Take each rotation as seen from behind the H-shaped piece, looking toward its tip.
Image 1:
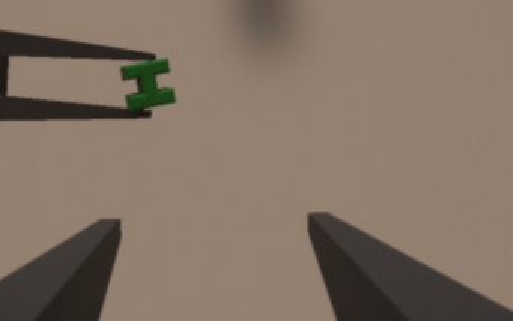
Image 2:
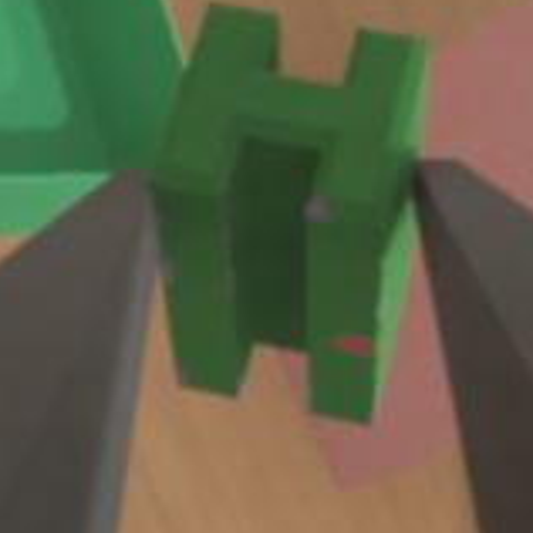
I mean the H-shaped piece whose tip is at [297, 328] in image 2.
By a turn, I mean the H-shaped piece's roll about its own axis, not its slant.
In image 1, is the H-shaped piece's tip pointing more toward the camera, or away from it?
Toward
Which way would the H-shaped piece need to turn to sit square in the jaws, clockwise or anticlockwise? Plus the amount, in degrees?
Anticlockwise, 15°
